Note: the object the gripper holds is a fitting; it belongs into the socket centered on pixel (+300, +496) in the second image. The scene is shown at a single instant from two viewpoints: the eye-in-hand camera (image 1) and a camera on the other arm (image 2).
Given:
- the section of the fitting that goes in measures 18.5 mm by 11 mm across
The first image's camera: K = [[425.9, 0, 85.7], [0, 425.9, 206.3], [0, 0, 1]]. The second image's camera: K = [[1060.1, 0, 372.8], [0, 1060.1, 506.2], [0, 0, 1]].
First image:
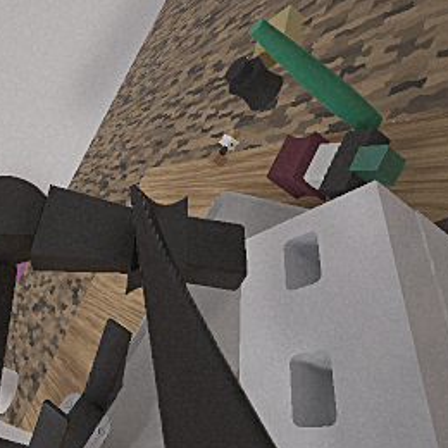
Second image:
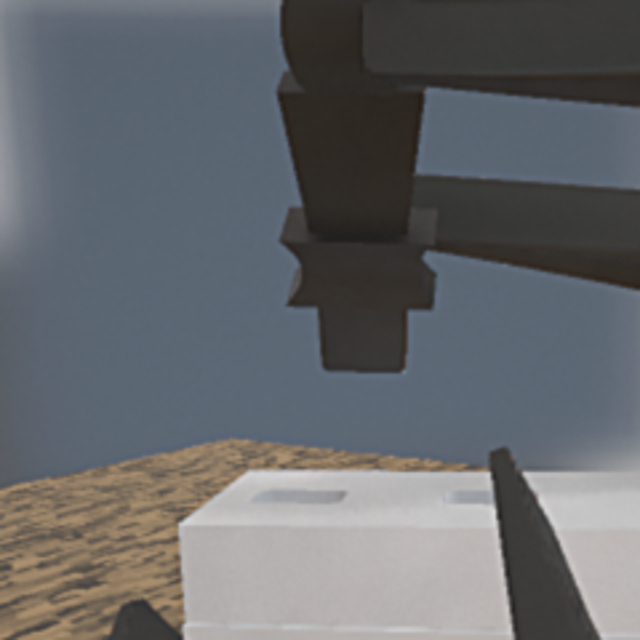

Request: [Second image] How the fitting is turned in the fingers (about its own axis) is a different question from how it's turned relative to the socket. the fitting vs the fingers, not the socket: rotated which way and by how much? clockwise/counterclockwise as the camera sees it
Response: clockwise, 25°
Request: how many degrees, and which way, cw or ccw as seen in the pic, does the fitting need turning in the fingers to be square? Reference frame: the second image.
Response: 25° ccw
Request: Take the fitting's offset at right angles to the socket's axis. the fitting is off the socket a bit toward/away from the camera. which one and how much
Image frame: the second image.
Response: toward, 1.6 mm
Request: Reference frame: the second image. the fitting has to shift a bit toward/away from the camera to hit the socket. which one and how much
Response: away, 1.6 mm
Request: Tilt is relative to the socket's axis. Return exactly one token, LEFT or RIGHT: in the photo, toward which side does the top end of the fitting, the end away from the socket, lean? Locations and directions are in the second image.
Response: LEFT
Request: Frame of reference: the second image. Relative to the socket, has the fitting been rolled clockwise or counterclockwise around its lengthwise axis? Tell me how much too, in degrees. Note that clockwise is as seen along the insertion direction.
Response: Counterclockwise, 2°
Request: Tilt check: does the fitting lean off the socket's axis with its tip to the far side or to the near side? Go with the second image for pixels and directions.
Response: Far side
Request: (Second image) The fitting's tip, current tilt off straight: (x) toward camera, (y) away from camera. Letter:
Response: y
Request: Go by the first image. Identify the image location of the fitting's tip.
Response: [240, 257]
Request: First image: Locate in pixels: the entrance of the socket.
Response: [301, 260]
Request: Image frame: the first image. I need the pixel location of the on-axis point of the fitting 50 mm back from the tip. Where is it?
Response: [77, 231]
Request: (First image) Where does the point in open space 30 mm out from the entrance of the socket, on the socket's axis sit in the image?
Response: [239, 219]
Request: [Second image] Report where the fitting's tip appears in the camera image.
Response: [365, 358]
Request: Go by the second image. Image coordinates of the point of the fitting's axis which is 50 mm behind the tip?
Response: [355, 141]
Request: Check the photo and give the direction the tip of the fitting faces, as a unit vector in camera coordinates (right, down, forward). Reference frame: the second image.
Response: [0.03, 0.72, 0.69]
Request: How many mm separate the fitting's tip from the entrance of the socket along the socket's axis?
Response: 31.0 mm
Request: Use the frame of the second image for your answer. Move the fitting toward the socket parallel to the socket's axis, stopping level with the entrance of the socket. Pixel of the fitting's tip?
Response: [369, 495]
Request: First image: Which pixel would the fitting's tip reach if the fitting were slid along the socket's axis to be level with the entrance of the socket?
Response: [308, 300]
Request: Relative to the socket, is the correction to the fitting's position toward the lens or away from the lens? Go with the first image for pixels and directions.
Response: Away from the lens
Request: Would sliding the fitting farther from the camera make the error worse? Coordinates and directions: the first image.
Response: No
